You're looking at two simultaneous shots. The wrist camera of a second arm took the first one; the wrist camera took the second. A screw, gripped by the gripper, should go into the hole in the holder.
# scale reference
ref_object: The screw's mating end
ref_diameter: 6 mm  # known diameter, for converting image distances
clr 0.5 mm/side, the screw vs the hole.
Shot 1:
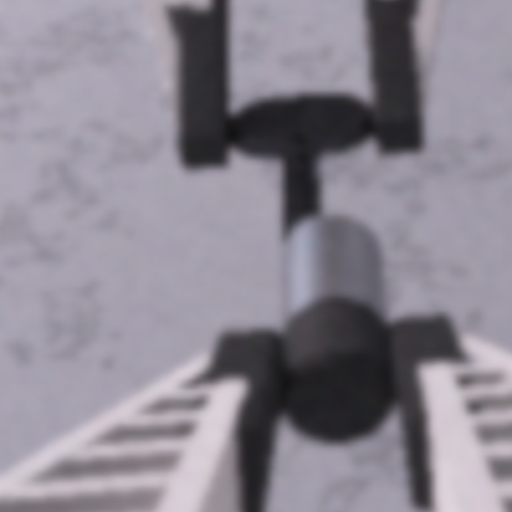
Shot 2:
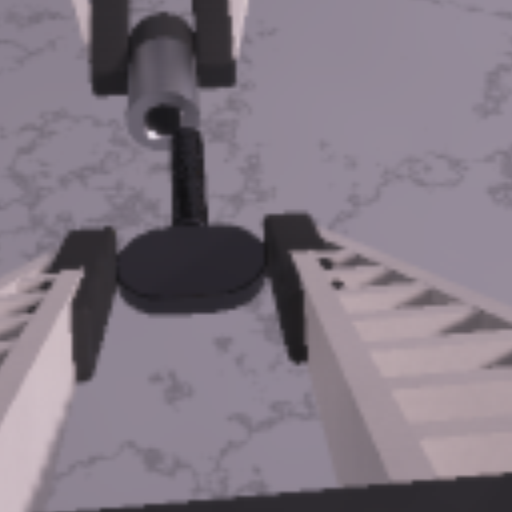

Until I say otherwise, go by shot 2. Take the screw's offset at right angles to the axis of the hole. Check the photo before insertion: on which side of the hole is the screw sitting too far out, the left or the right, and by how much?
The right, 4.2 mm

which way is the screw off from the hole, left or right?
right
